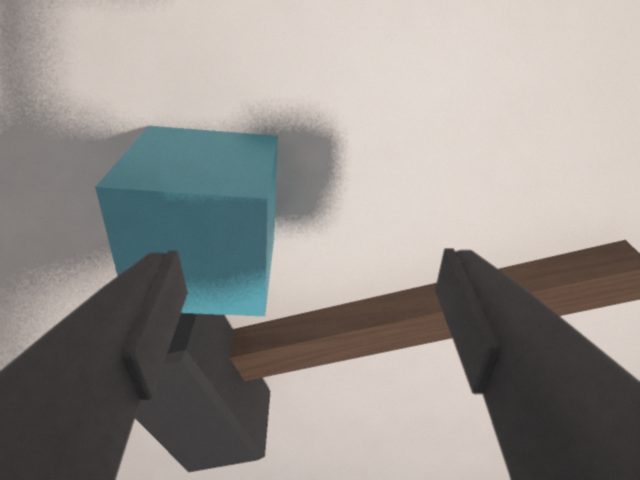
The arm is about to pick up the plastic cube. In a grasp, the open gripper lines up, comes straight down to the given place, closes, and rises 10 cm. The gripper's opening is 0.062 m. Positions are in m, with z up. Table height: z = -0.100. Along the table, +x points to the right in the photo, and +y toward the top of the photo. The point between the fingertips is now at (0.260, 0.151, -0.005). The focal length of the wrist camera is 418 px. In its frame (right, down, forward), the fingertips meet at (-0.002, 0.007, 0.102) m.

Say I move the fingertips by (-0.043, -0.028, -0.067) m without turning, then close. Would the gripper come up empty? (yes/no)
no

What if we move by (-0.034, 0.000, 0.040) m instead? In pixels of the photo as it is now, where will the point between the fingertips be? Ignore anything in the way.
(108, 431)

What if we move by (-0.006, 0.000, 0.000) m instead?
(285, 270)

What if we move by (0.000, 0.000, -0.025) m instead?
(311, 216)

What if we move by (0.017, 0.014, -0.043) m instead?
(366, 146)

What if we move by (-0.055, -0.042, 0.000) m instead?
(130, 381)

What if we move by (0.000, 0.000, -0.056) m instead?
(311, 168)

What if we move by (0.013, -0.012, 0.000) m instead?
(362, 306)

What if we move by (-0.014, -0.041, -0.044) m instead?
(276, 278)
